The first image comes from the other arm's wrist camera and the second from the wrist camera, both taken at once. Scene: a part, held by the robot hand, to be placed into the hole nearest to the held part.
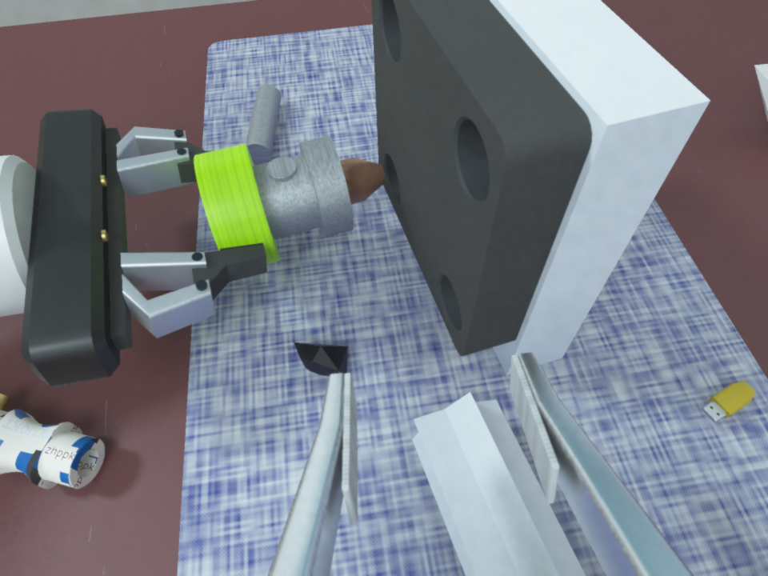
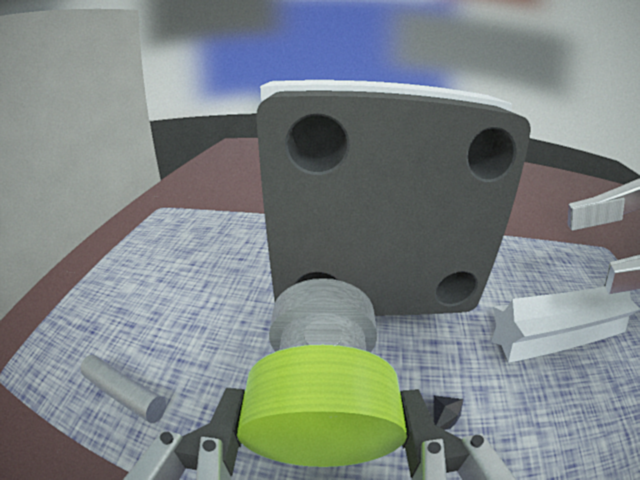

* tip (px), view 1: (382,173)
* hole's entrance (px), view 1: (392,179)
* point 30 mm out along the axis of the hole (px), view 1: (336,193)
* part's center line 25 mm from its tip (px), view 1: (334,185)
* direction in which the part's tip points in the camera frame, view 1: [0.95, -0.27, 0.15]
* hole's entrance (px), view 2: (318,291)
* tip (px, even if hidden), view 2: (323,286)
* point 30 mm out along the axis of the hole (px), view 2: (316,332)
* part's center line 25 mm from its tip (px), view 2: (323,322)
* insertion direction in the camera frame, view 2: [0.02, -0.54, 0.84]
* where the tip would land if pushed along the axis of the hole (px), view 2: (323,278)
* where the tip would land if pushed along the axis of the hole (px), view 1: (393,170)
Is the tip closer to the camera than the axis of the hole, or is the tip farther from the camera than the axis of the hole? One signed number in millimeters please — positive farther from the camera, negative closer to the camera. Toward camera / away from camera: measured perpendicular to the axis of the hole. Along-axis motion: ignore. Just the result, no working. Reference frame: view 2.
-9
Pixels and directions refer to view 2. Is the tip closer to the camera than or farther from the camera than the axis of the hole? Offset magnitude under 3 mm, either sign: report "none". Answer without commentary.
closer
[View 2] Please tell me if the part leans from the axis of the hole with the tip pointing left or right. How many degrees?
0.3° left
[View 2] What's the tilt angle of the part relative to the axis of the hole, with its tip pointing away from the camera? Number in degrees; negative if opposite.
-0.4
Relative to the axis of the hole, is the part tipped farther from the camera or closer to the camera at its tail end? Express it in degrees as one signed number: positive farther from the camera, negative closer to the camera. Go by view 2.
+0.4
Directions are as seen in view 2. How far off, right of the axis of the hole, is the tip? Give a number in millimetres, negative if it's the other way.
+3
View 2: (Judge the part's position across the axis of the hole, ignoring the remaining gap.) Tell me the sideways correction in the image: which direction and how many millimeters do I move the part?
Left, 3 mm
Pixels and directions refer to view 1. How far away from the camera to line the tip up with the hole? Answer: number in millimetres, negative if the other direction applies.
+8
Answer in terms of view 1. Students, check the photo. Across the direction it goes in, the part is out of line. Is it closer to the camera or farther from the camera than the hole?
Closer
